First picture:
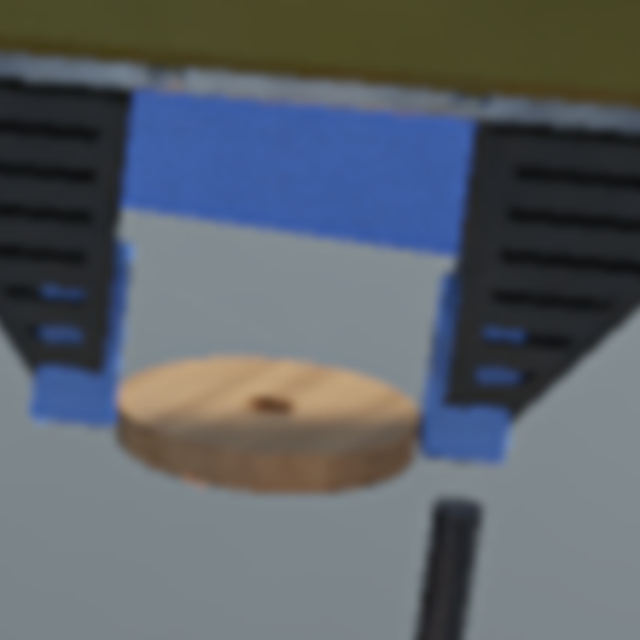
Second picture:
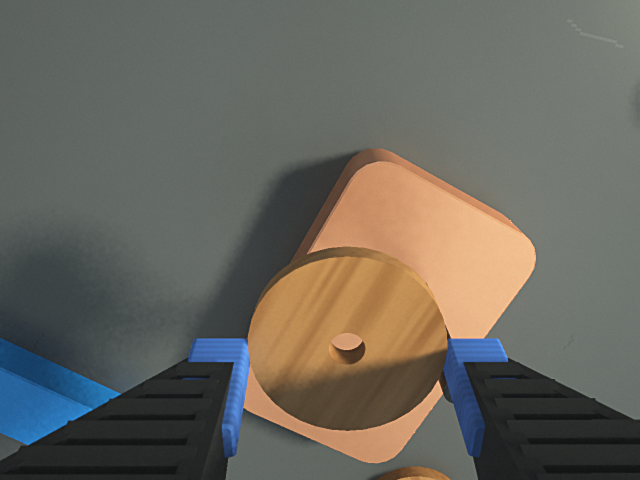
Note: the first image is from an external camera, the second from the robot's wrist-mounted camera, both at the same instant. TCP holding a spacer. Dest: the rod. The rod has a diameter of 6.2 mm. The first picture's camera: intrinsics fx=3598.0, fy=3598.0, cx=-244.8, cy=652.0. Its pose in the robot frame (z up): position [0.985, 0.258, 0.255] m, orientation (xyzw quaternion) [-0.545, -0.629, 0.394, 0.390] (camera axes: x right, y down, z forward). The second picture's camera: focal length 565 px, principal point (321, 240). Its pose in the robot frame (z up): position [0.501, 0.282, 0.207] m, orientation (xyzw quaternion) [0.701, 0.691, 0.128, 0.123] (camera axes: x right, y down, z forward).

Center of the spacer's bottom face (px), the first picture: (264, 444)
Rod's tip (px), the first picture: (458, 505)
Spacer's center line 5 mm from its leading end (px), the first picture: (267, 406)
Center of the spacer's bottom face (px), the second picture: (346, 334)
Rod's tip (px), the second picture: (458, 391)
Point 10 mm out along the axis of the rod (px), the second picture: (470, 423)
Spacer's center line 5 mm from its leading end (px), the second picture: (347, 348)
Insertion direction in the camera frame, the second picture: [-0.01, -0.35, 0.94]
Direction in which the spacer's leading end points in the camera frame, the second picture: [0.02, -0.35, 0.94]
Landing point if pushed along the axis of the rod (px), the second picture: (346, 333)
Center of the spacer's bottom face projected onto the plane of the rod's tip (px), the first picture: (263, 450)
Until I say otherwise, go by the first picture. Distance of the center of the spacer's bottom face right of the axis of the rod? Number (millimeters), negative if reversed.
-24.3
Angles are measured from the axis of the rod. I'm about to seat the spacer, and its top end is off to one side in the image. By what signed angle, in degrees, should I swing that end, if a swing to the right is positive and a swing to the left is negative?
2°
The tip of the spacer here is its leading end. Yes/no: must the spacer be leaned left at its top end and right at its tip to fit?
no
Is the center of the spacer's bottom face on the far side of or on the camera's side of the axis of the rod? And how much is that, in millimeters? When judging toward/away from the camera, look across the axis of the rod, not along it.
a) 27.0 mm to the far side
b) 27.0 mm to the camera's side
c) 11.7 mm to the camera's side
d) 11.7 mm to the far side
d
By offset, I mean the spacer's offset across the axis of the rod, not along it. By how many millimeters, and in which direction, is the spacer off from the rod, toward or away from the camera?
11.7 mm away from the camera
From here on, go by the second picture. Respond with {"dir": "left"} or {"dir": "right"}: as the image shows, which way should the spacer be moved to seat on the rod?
{"dir": "right"}
